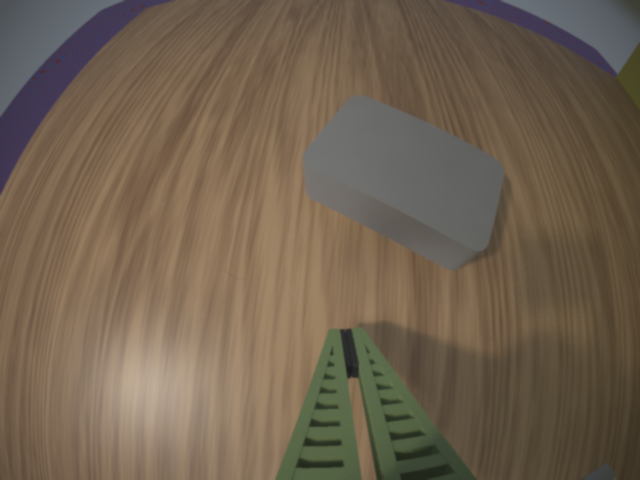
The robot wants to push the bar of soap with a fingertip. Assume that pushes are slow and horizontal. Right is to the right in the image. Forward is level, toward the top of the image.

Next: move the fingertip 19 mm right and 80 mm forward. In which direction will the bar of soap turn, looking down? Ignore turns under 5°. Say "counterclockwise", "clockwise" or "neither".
clockwise
